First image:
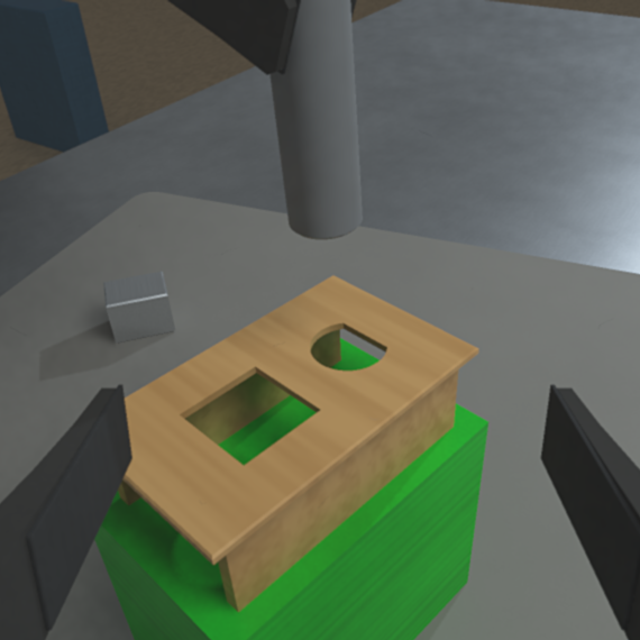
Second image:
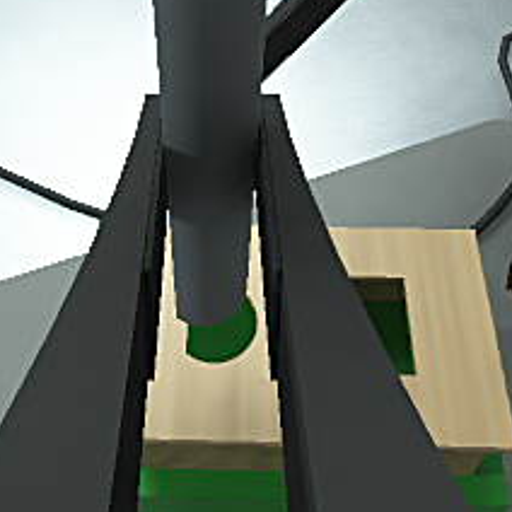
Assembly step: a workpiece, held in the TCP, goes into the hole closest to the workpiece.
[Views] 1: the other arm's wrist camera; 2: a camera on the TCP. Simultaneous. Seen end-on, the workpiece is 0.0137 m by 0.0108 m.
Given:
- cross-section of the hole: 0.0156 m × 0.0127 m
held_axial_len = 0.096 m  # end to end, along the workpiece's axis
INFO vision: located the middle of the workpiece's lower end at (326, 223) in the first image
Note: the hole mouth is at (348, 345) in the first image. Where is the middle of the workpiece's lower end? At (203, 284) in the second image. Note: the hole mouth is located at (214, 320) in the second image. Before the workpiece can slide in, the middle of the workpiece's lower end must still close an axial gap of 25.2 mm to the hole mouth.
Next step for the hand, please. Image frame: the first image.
Swing the workpiece's tail end 2° right, pivoting on its leading end. Move the workpiece 3.3 mm right and 5.0 mm towards the camera. Then push it straight in.
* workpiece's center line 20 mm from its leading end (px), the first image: (316, 116)
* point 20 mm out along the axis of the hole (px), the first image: (345, 260)
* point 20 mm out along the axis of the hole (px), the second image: (212, 266)
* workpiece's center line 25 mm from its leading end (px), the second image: (201, 200)
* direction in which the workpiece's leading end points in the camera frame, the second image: [0.00, 0.66, 0.75]
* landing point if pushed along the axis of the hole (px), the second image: (207, 352)
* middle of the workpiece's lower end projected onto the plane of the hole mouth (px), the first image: (331, 331)
